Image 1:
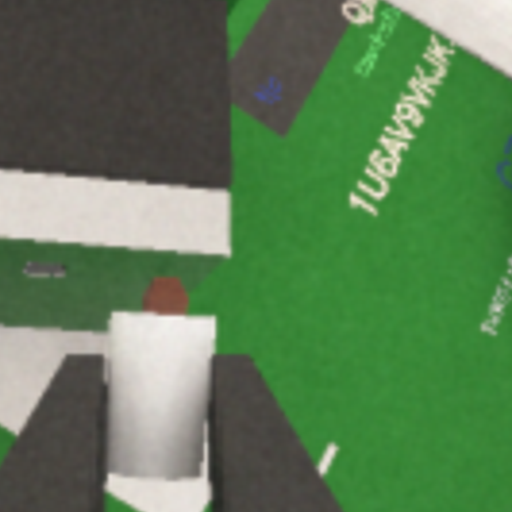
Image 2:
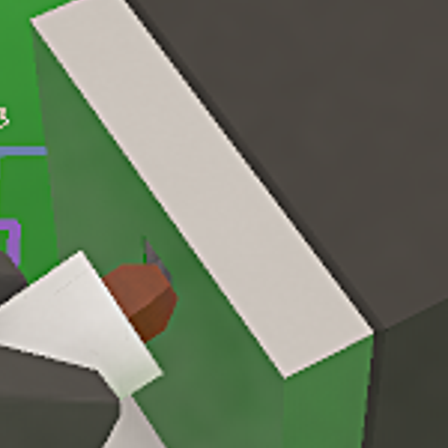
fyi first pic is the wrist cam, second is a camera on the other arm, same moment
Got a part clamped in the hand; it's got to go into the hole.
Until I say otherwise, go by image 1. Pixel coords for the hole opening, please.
(45, 269)
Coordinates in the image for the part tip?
(166, 277)
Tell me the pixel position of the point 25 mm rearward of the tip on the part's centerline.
(153, 465)
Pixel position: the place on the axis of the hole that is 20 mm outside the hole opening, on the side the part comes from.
(41, 402)
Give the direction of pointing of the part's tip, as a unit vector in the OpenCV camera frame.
[0.07, -1.00, 0.05]
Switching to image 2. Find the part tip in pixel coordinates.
(167, 281)
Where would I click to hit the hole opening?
(157, 271)
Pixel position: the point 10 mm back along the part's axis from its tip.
(75, 342)
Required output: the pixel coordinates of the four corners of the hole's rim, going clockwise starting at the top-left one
(142, 235), (171, 275), (172, 307), (144, 267)
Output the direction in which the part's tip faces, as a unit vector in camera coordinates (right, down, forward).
[0.83, -0.55, 0.05]
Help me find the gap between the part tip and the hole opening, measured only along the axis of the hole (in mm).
5.8 mm
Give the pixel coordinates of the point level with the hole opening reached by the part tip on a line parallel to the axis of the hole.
(223, 254)
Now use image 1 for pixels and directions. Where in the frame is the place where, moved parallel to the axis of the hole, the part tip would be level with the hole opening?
(166, 235)
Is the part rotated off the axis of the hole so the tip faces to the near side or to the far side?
Near side
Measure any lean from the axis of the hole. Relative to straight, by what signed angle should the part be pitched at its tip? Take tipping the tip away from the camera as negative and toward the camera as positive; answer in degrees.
-15°
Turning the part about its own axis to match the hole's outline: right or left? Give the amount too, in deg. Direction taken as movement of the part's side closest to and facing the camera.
Right, 3°
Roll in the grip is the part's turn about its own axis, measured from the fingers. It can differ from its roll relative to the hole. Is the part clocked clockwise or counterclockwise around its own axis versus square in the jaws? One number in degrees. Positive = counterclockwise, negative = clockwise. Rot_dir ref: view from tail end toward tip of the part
-11
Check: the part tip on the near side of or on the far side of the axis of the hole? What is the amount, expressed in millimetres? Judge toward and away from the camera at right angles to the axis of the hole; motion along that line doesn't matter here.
Near side, 16.5 mm
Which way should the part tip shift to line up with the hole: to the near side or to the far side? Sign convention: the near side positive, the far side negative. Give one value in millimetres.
-16.5
